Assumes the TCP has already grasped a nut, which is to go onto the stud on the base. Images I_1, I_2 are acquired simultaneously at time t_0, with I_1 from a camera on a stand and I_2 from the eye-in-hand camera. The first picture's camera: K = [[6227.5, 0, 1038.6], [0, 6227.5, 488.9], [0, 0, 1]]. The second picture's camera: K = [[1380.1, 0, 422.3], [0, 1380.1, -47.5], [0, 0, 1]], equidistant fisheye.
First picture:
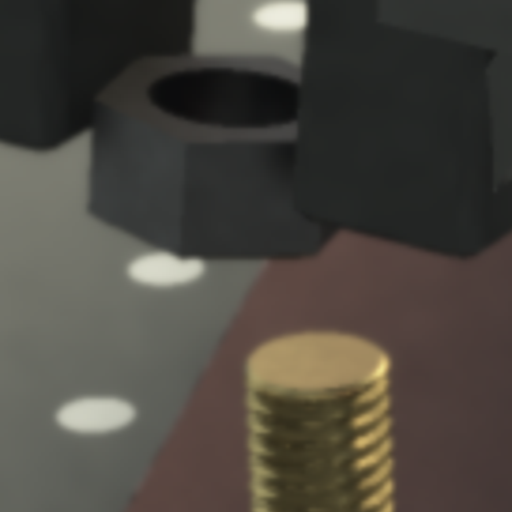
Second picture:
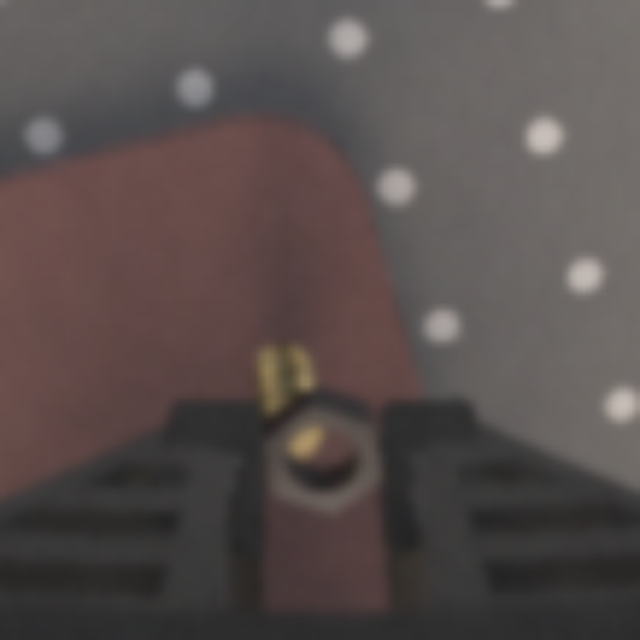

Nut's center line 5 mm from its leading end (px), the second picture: [323, 461]
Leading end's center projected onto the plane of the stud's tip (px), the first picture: [232, 377]
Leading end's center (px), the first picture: [224, 217]
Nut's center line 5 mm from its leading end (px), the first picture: [231, 100]
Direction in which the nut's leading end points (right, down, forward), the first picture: [-0.11, 0.91, 0.40]
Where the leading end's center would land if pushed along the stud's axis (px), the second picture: [316, 404]
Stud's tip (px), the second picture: [292, 431]
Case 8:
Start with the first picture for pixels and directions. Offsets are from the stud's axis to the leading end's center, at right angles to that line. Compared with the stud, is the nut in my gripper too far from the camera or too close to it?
It's too close to the camera.
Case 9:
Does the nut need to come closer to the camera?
No.
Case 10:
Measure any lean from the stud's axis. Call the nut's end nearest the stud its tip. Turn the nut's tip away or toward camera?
away
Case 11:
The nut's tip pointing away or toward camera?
toward
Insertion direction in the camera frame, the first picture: [-0.01, 0.90, 0.44]
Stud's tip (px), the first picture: [316, 360]
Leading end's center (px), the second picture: [322, 434]
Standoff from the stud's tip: 7.1 mm
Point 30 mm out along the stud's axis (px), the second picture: [316, 585]
